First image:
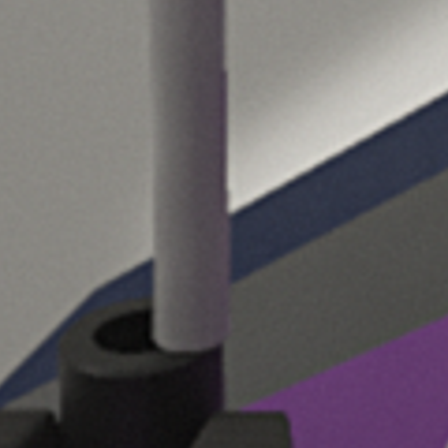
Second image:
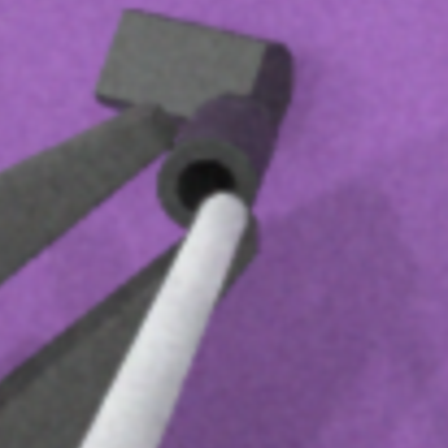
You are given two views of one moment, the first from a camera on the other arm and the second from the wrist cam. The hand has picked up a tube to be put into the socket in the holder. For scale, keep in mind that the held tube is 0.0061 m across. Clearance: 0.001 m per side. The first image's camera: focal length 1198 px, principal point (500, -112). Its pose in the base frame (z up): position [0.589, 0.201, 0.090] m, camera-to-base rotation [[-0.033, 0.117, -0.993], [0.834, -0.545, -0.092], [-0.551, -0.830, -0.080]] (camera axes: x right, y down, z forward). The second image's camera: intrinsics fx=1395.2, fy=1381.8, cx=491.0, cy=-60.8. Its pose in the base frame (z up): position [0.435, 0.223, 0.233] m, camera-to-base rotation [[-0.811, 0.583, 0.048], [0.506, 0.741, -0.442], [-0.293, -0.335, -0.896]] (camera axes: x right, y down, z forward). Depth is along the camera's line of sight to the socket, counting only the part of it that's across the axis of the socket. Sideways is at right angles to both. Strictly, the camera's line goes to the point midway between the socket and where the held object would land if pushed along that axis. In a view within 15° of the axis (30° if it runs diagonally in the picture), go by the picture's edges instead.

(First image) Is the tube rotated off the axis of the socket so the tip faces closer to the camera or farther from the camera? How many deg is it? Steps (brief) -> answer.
Tip at (193, 333)
20 mm back along its center line: (189, 101)
If it were straight, that would be at (189, 101)
The difference has a component of 0.0 px closer to the camera
At about 3.52 px/mm, that's 0.0 / 3.52 = 0.0 mm
Its tail end leans asin(0.0 / 20) = 0° that way
Answer: 0°

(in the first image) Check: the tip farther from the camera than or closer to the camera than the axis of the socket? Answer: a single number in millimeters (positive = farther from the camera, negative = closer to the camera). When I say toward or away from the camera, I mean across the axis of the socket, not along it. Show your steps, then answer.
The first image: tip at (193, 333), socket at (142, 330)
The second image: tip at (223, 216), socket at (206, 187)
Let g be the gap along the axis, d the offset away from the first image's camera, and s the offset to the right in the first image
s ≈ 4.1 mm
In the first image it looks -0.7 mm out along the axis: 0.9 g + 0.44 d - 0.01 s = -0.7
In the second image it looks 2.4 mm out along the axis: 0.34 g - 0.93 d + 0.15 s = 2.4
Solving: g = 0.2 mm, d = -1.9 mm
Answer: -1.9

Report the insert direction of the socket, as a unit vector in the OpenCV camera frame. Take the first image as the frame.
[-0.01, 0.99, 0.12]

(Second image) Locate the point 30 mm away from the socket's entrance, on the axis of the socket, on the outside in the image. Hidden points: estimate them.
(163, 271)

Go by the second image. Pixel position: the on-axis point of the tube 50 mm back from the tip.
(147, 387)

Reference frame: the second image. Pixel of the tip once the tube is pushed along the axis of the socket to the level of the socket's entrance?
(223, 215)

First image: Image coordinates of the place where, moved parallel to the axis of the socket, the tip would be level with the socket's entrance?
(193, 335)

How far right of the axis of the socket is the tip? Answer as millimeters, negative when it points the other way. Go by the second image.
3.7

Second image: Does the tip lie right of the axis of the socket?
yes
